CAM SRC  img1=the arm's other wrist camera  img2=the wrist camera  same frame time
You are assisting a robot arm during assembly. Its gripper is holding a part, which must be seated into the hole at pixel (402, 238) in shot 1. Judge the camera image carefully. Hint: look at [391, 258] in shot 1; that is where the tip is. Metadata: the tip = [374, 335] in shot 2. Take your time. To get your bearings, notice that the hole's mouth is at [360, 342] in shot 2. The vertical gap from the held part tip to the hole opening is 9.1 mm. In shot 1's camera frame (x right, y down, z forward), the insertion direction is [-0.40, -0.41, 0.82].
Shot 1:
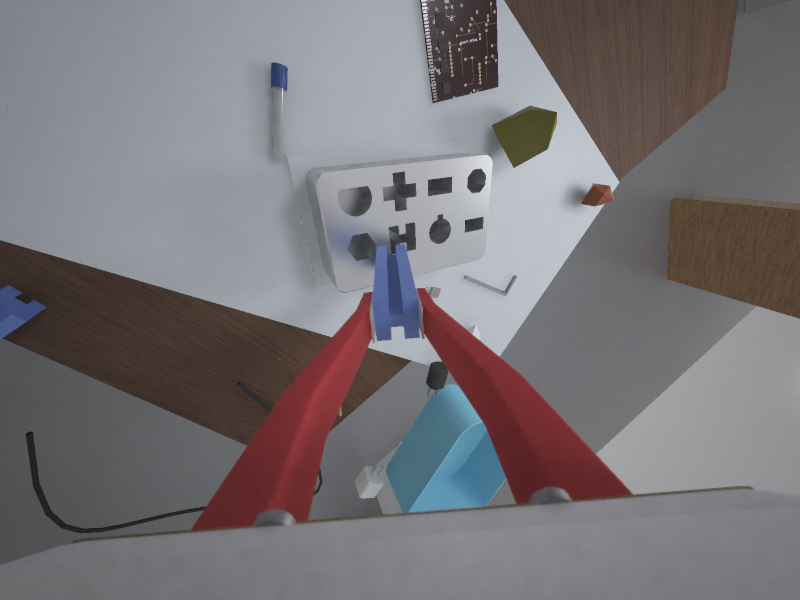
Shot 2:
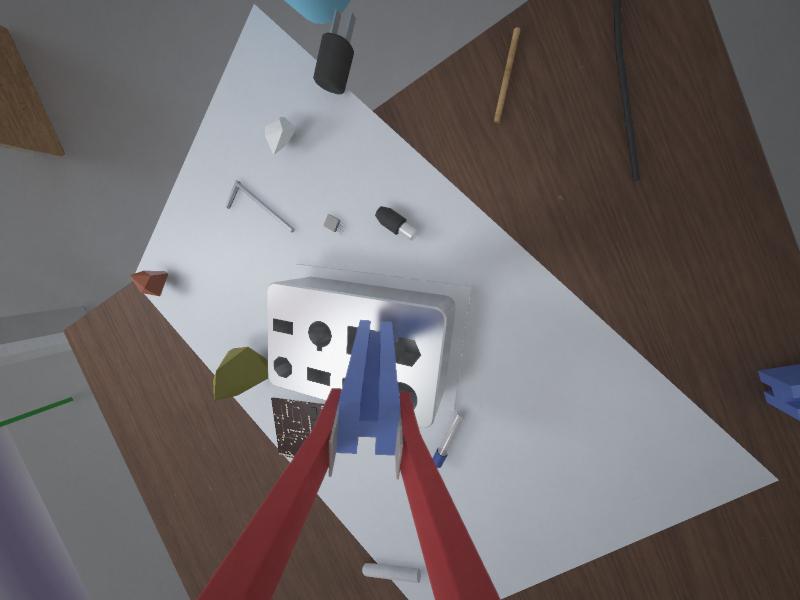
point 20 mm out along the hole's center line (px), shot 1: [414, 245]
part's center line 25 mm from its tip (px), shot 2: [373, 351]
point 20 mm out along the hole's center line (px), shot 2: [347, 352]
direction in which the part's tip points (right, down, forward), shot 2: [-0.04, -0.24, 0.97]
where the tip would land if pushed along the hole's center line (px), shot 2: [379, 332]
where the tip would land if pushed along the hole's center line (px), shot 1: [387, 255]

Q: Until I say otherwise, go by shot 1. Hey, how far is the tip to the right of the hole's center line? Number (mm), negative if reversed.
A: -13.2

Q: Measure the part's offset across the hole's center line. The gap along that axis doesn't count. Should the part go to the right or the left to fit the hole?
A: It should go to the right.

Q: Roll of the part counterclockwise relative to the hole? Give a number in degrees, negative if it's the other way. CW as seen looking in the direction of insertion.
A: -1

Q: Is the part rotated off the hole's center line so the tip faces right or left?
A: right

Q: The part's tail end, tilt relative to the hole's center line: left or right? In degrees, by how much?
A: 21° left

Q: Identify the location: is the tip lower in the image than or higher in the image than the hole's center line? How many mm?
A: 11.8 mm lower

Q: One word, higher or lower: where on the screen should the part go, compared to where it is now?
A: higher

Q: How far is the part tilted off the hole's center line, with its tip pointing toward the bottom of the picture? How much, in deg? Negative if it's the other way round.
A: 0

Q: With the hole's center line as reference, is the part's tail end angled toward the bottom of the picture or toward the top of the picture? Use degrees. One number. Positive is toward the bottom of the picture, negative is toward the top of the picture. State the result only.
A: 0
